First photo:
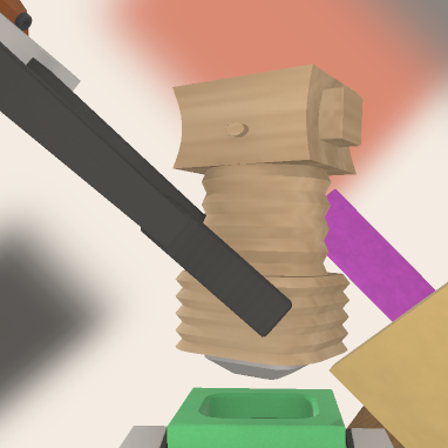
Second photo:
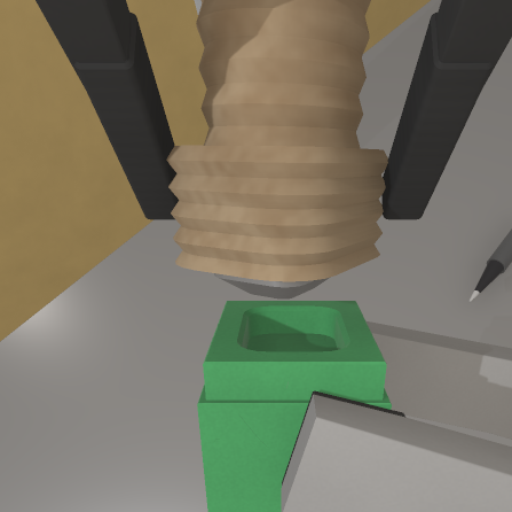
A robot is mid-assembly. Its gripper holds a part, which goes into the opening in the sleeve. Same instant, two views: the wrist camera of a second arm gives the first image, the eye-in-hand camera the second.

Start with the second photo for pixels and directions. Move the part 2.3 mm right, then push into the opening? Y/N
No. Roll the part 30.6° counterclockwise, as seen from its rear end. Then make that move, and push it straight in.
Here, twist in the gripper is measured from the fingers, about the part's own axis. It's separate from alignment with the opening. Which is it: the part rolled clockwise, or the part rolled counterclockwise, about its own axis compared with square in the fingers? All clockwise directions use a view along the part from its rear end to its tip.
Clockwise
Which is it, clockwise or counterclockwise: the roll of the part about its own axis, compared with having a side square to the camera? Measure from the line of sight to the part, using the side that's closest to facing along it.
Clockwise
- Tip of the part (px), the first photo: (261, 372)
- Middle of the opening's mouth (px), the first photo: (259, 404)
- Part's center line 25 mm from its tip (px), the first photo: (263, 279)
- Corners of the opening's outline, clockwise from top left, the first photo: (211, 393), (312, 394), (316, 417), (199, 416)
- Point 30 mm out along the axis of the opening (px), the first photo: (260, 291)
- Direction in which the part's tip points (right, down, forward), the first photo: [-0.02, 0.99, 0.13]
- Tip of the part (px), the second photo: (282, 289)
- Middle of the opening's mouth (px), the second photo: (292, 326)
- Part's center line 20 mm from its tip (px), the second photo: (284, 187)
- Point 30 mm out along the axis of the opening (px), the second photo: (294, 177)
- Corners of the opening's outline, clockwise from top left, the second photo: (248, 307), (334, 307), (348, 349), (239, 349)
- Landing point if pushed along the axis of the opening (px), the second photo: (282, 325)
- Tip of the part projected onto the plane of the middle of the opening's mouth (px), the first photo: (261, 402)
